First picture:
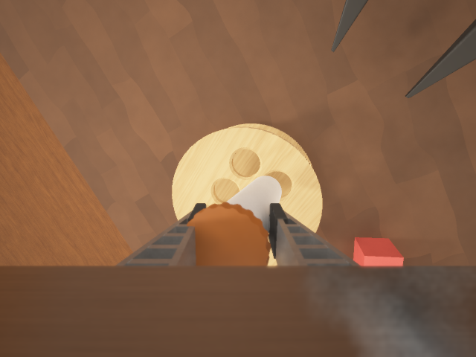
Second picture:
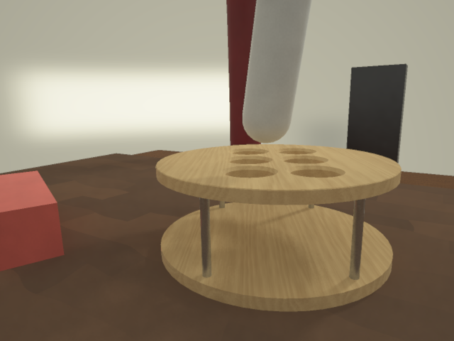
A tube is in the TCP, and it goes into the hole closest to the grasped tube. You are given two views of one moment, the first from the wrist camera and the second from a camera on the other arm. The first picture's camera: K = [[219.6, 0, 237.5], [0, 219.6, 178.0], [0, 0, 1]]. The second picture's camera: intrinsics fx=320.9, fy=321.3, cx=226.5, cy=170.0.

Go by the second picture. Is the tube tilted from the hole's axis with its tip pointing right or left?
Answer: Left
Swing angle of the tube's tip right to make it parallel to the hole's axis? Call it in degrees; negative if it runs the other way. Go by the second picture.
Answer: 8
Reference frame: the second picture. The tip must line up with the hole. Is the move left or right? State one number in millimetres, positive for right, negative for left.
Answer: -7
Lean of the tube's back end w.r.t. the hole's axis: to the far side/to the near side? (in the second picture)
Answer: Near side
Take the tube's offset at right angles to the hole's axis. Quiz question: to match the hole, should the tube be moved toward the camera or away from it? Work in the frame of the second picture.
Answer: Toward it
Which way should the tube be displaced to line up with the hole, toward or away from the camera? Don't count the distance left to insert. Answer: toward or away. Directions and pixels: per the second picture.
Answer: toward
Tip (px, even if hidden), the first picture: (267, 188)
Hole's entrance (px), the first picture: (276, 185)
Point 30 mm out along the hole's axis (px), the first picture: (275, 197)
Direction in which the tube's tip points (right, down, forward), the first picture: [0.26, -0.14, 0.95]
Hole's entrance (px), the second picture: (249, 171)
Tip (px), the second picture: (263, 142)
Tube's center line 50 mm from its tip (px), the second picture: (277, 44)
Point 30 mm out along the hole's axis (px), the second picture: (249, 116)
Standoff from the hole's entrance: 16 mm
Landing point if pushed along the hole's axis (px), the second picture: (263, 170)
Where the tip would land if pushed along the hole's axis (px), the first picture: (269, 182)
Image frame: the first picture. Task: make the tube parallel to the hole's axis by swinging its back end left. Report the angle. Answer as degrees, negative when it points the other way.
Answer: -4
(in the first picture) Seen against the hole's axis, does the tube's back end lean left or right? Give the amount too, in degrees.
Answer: Left, 4°
